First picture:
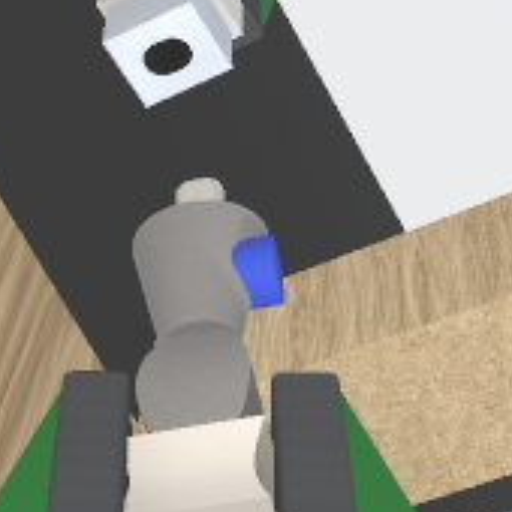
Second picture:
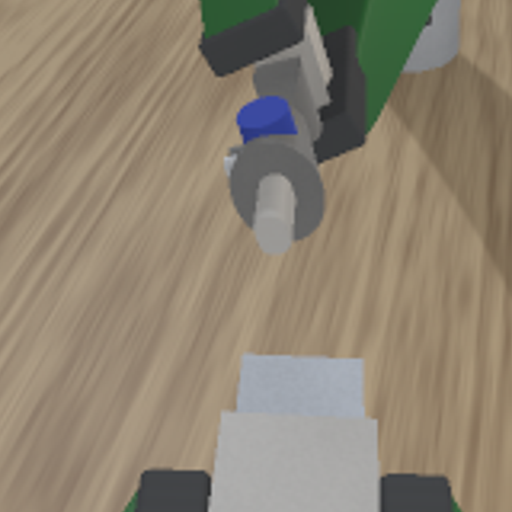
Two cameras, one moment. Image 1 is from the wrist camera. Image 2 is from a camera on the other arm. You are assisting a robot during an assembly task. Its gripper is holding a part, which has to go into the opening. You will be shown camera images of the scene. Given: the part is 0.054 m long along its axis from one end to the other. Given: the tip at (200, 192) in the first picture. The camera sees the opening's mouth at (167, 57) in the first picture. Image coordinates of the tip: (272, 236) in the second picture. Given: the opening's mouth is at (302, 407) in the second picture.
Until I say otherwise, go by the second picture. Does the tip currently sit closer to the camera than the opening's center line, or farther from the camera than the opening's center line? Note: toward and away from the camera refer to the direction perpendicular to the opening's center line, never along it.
closer
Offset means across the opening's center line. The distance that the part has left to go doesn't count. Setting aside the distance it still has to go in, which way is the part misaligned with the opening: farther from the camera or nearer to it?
Nearer
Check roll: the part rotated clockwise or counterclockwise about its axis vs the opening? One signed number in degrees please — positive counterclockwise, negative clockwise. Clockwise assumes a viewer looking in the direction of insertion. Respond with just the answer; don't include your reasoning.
-16
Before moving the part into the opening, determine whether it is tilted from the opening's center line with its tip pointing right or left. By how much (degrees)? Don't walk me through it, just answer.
left, 1 deg
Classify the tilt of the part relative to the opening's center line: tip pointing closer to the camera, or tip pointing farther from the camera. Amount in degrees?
farther, 1 deg
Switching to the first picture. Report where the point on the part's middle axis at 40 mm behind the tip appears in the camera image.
(200, 428)
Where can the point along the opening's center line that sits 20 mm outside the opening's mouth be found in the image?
(162, 132)
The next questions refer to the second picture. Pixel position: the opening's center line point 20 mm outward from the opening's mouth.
(307, 300)
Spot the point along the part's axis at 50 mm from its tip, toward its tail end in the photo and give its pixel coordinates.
(292, 61)
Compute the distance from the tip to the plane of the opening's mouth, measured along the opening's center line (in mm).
29.5 mm
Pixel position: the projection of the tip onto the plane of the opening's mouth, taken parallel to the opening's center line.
(257, 383)
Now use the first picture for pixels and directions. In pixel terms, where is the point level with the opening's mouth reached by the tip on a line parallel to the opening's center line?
(201, 73)
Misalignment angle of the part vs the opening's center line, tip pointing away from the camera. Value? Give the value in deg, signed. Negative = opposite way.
1
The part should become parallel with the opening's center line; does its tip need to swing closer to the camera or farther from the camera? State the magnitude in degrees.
closer, 1 deg
